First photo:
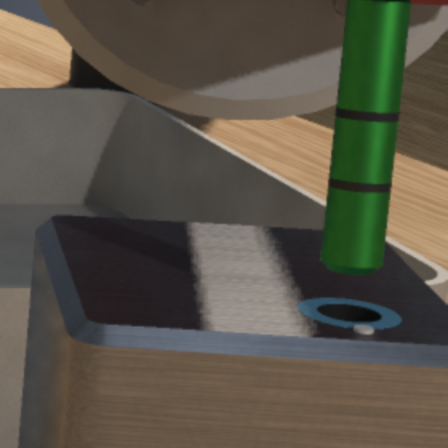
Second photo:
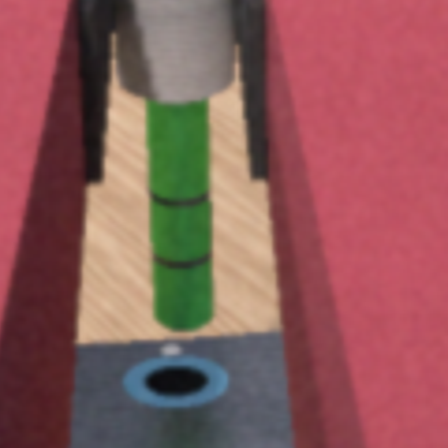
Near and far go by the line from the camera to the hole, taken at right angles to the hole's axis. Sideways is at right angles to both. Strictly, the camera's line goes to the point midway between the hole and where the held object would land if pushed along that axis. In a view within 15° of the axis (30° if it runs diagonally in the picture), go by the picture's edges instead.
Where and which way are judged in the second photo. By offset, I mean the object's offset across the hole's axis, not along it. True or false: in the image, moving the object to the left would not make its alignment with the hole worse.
True
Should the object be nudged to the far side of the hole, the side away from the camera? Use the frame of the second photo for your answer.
No
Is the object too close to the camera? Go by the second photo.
No.
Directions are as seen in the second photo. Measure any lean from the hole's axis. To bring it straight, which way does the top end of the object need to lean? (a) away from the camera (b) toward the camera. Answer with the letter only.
a
